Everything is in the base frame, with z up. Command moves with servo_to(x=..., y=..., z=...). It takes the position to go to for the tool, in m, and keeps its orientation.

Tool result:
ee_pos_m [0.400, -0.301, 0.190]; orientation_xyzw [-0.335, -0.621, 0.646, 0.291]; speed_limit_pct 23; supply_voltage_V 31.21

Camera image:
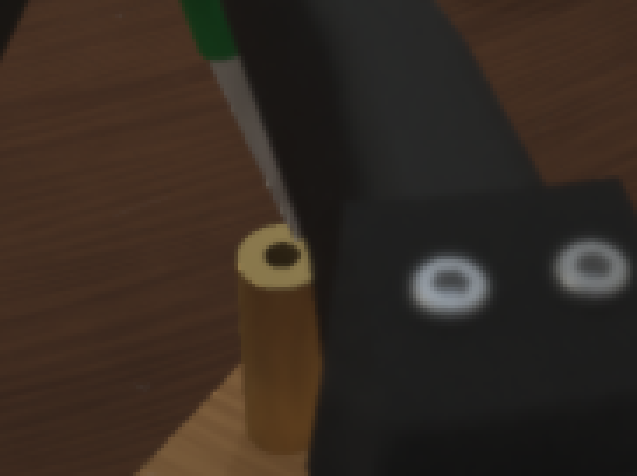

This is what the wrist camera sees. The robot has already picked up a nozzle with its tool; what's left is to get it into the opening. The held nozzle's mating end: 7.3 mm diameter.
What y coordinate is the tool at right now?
-0.301
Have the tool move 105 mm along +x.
servo_to(x=0.505, y=-0.301, z=0.190)
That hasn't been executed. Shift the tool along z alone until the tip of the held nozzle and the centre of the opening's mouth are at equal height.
servo_to(x=0.400, y=-0.301, z=0.165)
